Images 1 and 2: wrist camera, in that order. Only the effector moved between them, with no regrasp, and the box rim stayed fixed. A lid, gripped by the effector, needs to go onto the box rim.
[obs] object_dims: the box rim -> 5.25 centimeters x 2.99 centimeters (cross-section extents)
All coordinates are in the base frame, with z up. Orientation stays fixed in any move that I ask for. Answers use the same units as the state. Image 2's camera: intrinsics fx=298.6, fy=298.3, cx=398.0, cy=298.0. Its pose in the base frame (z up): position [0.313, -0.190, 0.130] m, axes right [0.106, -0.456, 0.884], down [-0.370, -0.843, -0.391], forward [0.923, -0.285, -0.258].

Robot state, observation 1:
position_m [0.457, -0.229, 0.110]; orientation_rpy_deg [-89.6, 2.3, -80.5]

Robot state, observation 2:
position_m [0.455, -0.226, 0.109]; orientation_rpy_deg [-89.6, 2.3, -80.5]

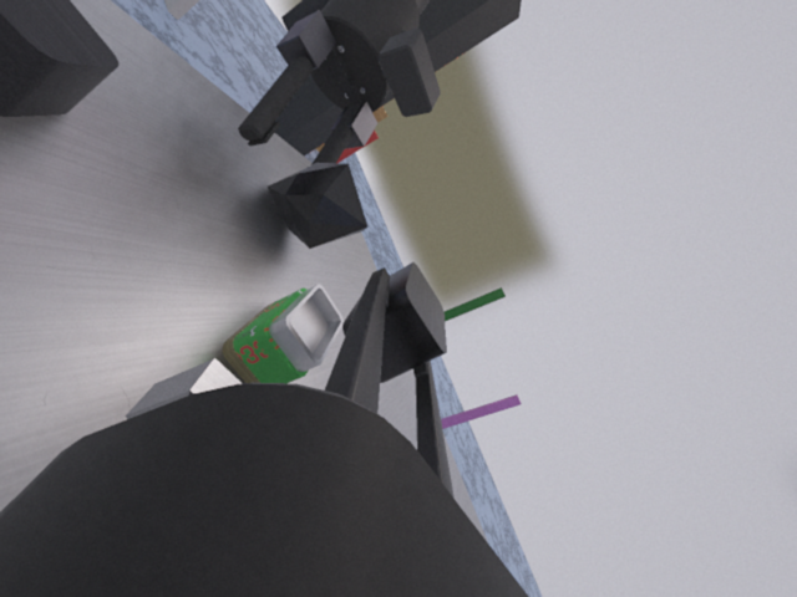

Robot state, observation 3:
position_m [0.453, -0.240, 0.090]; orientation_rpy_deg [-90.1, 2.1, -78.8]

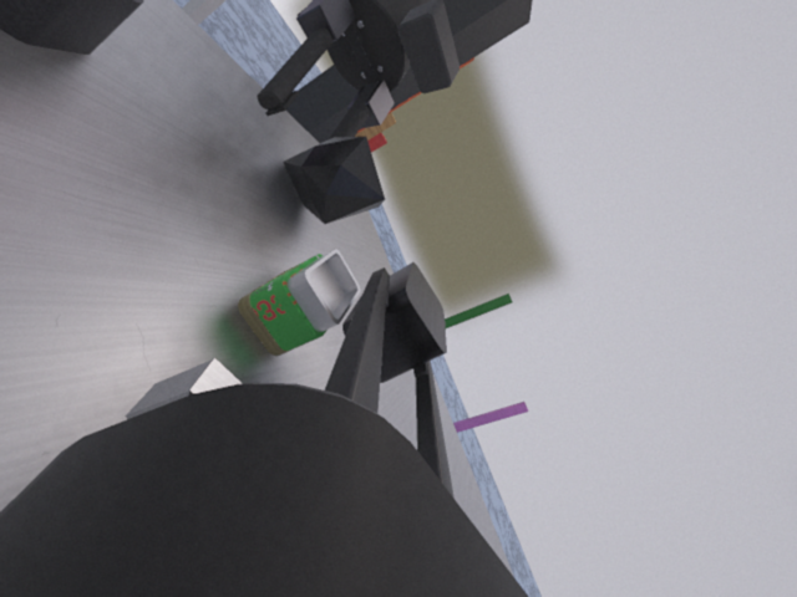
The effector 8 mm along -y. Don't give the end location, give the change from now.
[0.000, -0.008, 0.000]
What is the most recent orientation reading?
[-90.1, 2.1, -78.8]
